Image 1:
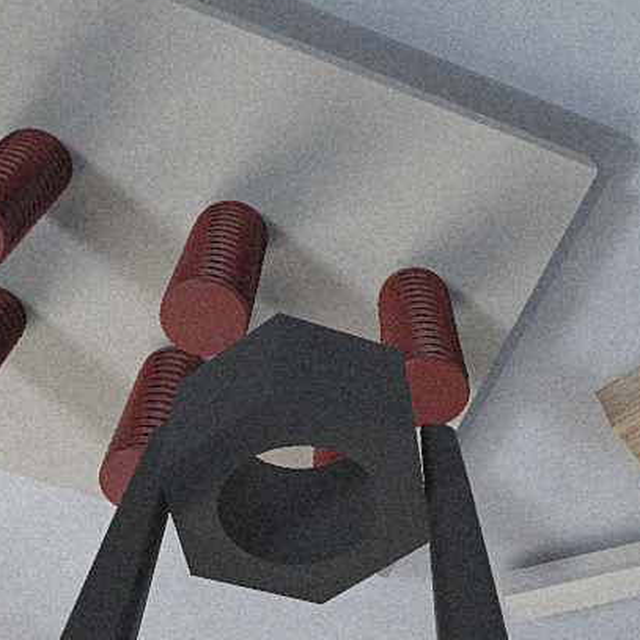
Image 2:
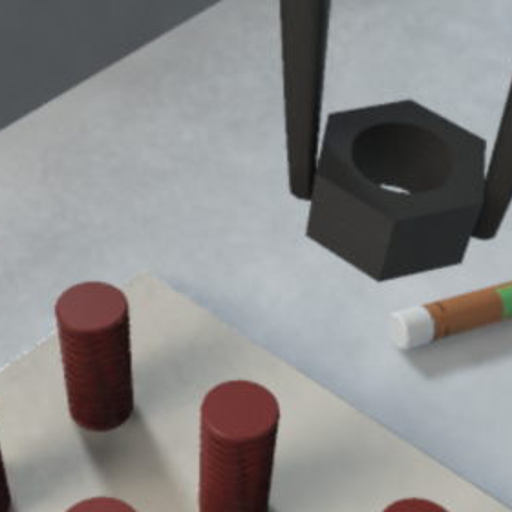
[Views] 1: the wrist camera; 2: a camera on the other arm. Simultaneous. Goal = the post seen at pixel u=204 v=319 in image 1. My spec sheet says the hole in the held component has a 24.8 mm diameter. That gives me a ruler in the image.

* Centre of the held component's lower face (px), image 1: (301, 415)
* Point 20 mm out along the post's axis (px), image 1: (189, 364)
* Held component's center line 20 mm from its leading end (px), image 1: (299, 505)
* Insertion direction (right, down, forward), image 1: [-0.02, -0.36, 0.93]
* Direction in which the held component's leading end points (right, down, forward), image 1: [-0.06, -0.43, 0.90]
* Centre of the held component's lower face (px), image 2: (387, 219)
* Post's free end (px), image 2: (240, 407)
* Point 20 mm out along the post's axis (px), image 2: (244, 362)
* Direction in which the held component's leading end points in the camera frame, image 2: [-0.06, 0.61, 0.79]
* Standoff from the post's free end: 64.8 mm
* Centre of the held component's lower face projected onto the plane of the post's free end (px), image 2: (352, 386)
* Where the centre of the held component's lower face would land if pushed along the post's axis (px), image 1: (315, 250)

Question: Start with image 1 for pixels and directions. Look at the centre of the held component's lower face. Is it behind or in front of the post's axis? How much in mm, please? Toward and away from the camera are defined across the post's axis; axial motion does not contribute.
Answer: In front, 25.7 mm

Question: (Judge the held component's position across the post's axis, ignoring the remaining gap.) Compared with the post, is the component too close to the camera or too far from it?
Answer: Too close

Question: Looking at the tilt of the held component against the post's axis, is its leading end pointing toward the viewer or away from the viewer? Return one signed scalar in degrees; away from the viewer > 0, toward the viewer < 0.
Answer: -4

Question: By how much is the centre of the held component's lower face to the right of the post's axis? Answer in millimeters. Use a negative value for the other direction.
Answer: 23.8
